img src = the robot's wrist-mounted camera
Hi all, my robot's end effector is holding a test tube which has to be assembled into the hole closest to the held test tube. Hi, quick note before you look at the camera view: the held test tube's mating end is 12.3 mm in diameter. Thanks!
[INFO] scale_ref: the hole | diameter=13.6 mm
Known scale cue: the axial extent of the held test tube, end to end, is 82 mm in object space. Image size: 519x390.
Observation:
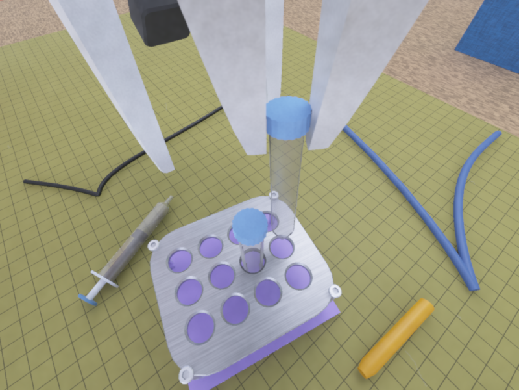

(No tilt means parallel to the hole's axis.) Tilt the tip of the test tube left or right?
Left

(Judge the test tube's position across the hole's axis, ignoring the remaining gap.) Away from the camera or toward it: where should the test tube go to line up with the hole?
Toward it

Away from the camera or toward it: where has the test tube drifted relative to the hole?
Away from it

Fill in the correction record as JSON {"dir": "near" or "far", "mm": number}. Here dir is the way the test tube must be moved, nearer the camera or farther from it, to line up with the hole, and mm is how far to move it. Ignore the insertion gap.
{"dir": "near", "mm": 1.6}

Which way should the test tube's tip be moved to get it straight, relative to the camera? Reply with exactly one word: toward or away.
away

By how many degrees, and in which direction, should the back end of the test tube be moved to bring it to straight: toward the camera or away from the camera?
4.1°, toward the camera
